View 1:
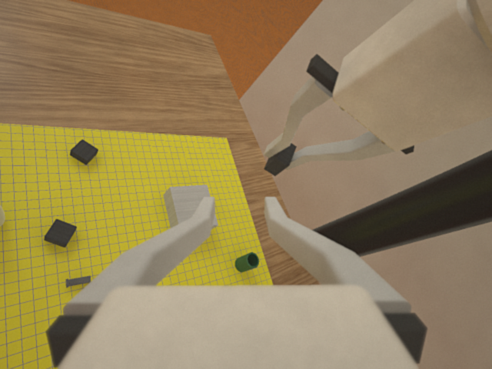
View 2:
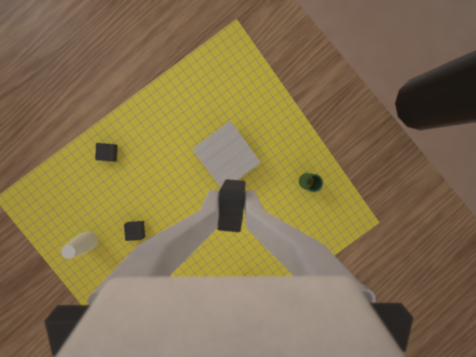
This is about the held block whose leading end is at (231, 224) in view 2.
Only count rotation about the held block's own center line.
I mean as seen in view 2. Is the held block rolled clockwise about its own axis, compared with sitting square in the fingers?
Yes

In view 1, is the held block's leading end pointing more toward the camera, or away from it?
Toward
